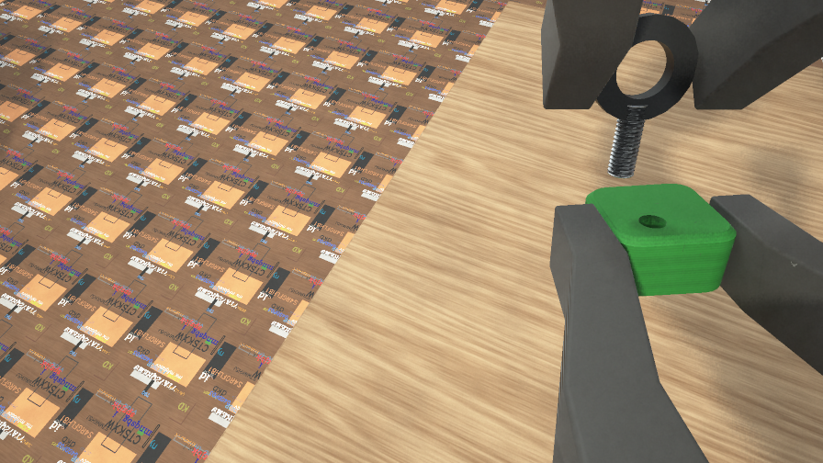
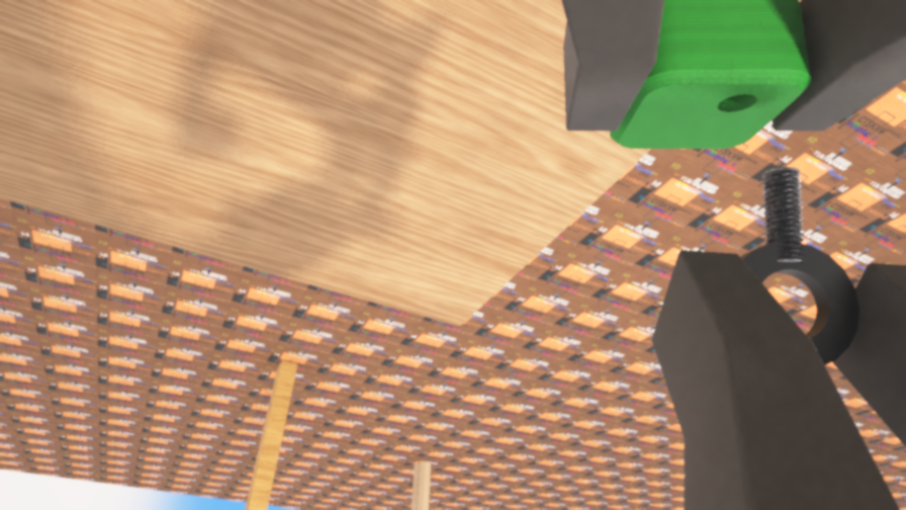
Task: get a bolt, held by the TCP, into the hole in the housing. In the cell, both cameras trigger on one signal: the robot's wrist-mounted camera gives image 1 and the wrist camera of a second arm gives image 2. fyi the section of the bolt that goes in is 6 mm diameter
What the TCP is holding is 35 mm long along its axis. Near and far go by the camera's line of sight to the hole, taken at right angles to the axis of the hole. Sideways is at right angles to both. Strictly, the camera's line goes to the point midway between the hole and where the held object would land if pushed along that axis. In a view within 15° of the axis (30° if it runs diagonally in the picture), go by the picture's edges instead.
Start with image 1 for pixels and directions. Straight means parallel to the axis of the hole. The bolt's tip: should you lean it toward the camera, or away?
away

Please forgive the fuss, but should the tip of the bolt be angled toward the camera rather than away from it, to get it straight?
No

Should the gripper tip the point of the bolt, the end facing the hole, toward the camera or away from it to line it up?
Away from it

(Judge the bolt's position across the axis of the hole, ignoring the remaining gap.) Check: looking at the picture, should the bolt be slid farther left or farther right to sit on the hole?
Farther right

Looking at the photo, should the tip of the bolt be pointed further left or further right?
It should be pointed further right.
